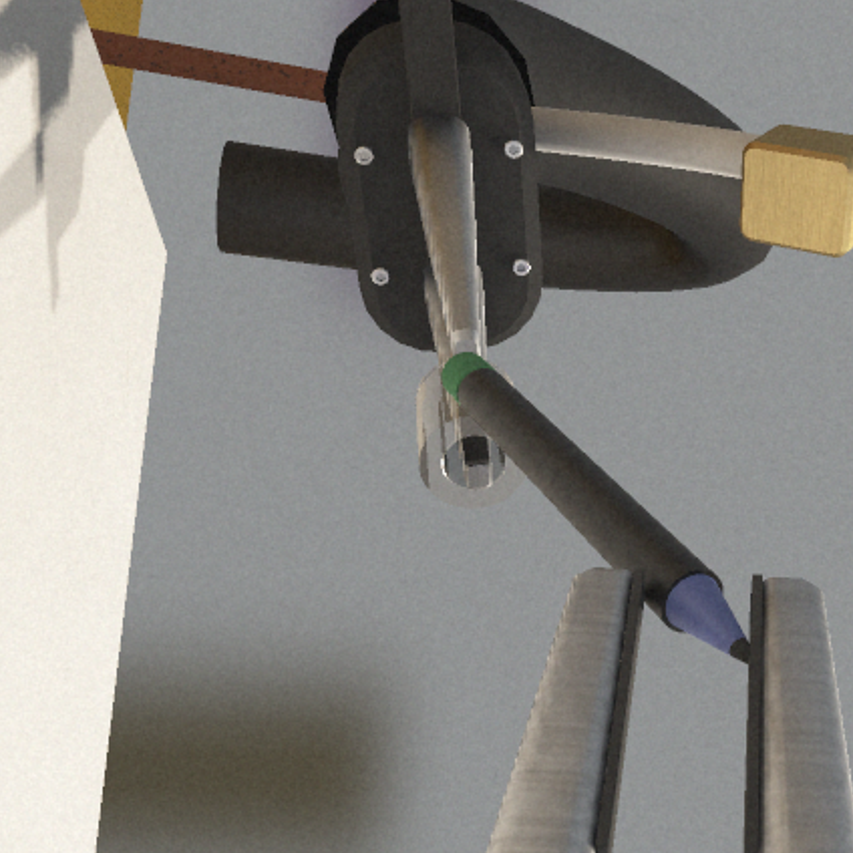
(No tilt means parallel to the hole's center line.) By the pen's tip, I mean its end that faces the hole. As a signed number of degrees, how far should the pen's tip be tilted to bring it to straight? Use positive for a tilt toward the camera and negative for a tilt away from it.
+6°
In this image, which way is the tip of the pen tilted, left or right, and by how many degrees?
Left, 16 degrees
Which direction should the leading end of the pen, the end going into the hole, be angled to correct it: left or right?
right
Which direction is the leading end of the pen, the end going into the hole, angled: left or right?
left
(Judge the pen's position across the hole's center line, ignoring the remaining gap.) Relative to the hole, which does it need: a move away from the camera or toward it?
away
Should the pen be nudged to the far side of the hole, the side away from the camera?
Yes
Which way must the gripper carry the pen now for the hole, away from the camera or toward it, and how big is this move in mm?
Away from the camera, 23 mm.
